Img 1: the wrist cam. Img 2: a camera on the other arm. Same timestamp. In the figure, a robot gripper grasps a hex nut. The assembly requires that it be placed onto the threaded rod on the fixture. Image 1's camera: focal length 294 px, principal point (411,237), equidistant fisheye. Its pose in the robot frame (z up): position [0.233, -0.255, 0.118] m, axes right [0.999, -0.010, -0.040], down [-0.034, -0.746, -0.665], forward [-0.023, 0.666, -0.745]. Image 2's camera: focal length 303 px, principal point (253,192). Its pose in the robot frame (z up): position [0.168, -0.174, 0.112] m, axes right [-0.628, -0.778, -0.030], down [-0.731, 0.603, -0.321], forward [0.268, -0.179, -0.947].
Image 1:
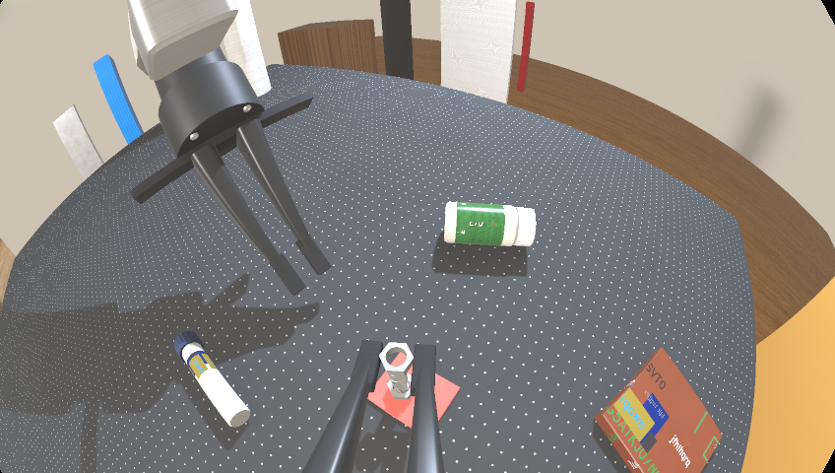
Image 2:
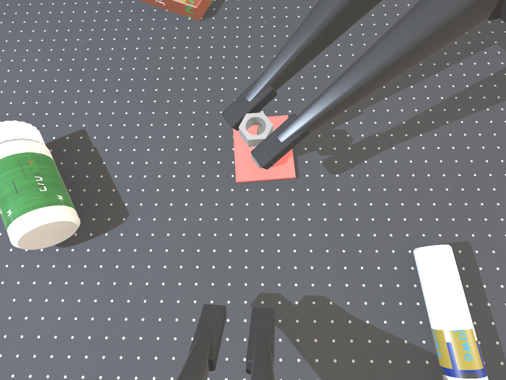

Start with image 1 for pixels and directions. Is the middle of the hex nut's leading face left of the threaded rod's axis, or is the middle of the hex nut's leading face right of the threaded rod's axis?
Right
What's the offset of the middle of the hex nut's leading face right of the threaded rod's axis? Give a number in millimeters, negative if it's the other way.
1.7
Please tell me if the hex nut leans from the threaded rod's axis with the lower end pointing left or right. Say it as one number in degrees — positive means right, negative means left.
1
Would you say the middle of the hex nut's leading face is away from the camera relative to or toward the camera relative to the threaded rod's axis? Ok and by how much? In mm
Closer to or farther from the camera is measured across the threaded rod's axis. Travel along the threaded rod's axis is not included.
Away, 5.1 mm
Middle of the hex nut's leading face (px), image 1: (397,361)
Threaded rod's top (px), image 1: (397,374)
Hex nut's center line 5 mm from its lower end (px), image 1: (396,357)
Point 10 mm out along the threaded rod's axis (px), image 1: (395,367)
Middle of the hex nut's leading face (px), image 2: (255,133)
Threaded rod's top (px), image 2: (265,129)
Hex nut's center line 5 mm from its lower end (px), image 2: (255,128)
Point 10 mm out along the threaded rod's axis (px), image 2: (265,117)
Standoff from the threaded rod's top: 2.1 mm
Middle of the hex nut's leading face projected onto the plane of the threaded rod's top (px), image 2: (256,136)
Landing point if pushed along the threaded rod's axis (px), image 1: (398,362)
